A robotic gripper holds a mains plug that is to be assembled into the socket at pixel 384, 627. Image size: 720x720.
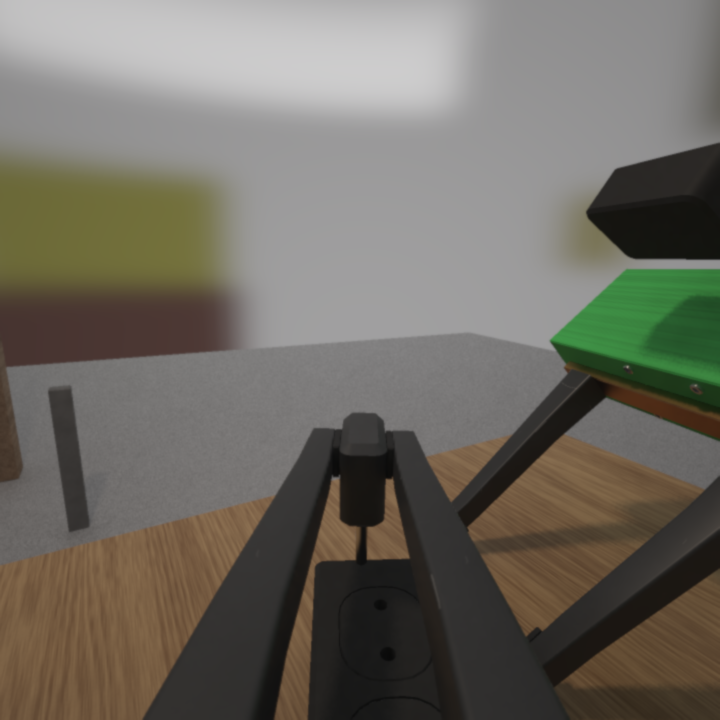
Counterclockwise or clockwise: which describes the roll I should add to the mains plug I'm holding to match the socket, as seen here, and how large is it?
Counterclockwise, 4.7°.
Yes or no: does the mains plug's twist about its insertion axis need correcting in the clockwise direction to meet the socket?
No
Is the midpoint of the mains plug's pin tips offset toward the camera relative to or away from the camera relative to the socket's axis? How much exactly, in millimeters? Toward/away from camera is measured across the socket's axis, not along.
away, 34.2 mm
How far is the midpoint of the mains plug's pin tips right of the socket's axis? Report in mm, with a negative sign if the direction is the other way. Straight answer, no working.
-9.3
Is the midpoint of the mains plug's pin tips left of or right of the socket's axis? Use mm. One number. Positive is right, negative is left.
-9.3
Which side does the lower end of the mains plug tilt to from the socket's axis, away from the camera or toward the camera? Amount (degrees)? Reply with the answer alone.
away, 2.2°
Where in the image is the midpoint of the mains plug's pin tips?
[361, 545]
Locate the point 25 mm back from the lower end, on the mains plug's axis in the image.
[362, 489]
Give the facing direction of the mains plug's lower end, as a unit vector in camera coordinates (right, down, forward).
[-0.02, 0.96, 0.27]
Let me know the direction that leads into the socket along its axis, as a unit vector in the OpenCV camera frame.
[-0.03, 0.97, 0.24]
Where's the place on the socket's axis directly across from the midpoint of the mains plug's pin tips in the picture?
[384, 615]
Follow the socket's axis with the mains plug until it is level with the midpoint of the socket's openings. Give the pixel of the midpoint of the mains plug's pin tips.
[361, 555]
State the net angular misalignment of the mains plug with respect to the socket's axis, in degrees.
2.3°
